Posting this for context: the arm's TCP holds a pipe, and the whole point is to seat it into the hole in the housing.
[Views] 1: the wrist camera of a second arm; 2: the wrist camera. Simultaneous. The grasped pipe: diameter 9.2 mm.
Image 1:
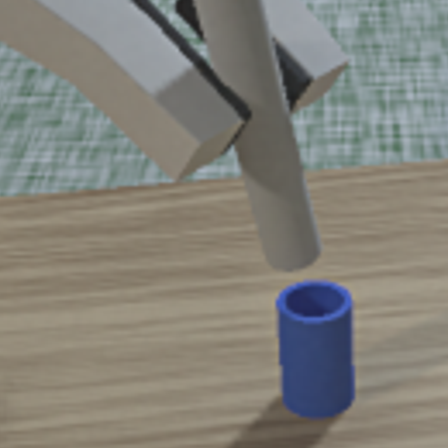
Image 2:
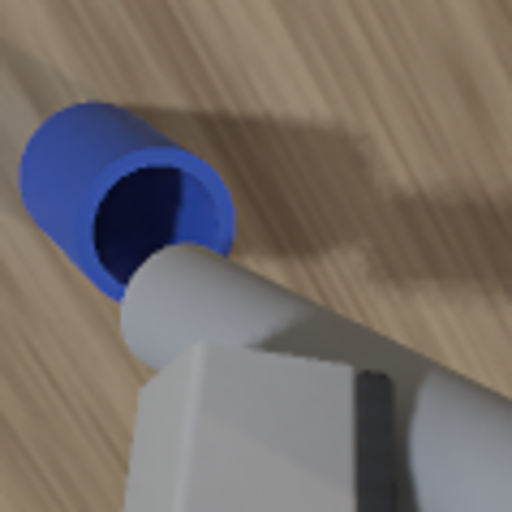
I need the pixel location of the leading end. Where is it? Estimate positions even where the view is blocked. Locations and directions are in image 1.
x=293, y=250

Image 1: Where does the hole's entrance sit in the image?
x=314, y=300

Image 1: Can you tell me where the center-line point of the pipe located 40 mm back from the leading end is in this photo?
x=240, y=47

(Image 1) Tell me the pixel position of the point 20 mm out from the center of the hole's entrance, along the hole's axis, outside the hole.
x=309, y=191

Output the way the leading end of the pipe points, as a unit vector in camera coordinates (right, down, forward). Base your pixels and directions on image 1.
[0.14, 0.75, 0.65]

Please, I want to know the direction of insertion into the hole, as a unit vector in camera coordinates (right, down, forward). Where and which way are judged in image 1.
[0.00, 0.88, 0.47]

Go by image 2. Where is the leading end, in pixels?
x=177, y=306

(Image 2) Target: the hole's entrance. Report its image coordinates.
x=156, y=229

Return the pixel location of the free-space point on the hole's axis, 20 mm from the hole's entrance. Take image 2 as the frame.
x=242, y=301

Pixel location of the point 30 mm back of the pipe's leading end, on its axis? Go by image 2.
x=446, y=454

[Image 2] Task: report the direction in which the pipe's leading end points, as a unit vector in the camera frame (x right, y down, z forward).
[-0.58, -0.28, 0.77]

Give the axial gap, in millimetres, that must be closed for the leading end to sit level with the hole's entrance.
8.1 mm

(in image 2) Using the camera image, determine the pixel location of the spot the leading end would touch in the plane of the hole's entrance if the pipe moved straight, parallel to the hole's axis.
x=146, y=277

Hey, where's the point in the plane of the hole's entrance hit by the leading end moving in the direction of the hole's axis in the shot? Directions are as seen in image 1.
x=295, y=294

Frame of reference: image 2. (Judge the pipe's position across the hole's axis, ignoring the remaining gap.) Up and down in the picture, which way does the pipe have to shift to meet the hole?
Up

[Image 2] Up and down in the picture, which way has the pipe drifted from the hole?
Down

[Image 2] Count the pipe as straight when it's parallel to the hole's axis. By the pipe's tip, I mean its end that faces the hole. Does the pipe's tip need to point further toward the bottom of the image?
Yes

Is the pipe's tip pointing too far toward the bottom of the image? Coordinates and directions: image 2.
No

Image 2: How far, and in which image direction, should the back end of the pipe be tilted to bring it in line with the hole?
15° to the left

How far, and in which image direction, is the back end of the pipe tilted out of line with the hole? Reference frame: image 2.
15° to the right

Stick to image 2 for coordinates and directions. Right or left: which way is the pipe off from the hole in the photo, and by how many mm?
Left, 0.8 mm

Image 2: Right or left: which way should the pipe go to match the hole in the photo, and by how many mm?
Right, 0.8 mm
